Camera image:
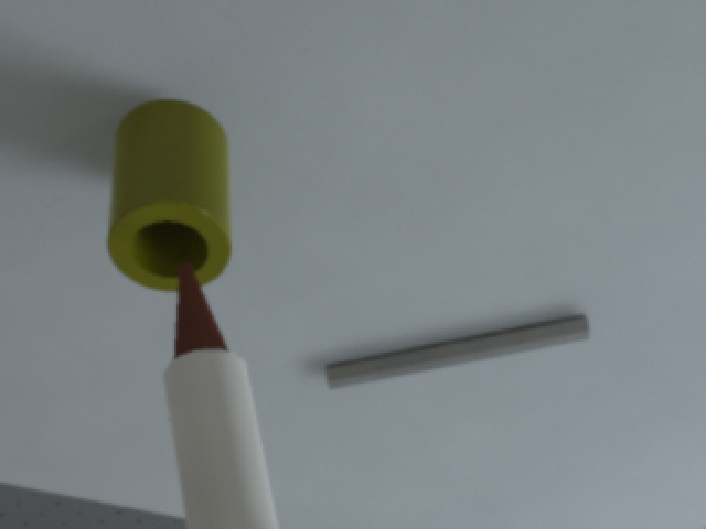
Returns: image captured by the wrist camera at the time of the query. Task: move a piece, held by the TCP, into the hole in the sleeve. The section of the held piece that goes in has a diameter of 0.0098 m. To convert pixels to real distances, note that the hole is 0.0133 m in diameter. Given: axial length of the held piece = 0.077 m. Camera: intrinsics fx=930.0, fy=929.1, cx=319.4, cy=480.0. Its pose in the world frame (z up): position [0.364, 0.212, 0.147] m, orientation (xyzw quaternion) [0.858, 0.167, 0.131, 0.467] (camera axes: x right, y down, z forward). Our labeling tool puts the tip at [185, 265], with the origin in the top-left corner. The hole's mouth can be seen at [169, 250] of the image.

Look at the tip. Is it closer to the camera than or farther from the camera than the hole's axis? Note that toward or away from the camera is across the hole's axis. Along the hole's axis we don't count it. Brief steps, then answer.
Tip at [185, 265], hole at [169, 250]
Gap along the axis ≈ 6.3 mm
Pushed straight in, it lands at [185, 239]
Its miss has a component of 12.1 px closer to the camera
Scale that way ≈ 4.34 px/mm
Offset = 12.1 / 4.34 = 2.8 mm
Final answer: Closer
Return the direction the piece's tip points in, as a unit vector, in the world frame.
[-0.21, 0.14, -0.97]
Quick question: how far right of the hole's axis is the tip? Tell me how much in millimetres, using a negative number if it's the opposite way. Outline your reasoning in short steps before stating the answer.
Tip at [185, 265], hole at [169, 250]
Gap along the axis ≈ 6.3 mm
Pushed straight in, it lands at [185, 239]
Its miss has a component of 15.5 px right
Scale that way ≈ 5.9 px/mm
Offset = 15.5 / 5.9 = 2.6 mm
Final answer: 2.6
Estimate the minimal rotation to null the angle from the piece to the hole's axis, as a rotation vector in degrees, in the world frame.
[-8, -12, 0]
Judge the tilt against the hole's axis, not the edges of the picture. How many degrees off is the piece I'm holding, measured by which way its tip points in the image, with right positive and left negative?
-9°
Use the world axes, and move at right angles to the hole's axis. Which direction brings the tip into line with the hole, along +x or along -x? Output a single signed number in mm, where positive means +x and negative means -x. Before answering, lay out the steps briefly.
Move right ≈ -2.6 mm, along [0.96, 0.28, 0.00]
Move farther from the camera ≈ 2.8 mm, along [0.28, -0.96, 0.00]
x: -2.6 × 0.96 + 2.8 × 0.28 = -1.7 mm
Final answer: -1.7
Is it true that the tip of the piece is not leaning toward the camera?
No
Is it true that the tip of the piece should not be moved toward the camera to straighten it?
Yes
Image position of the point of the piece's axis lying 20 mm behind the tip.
[204, 371]
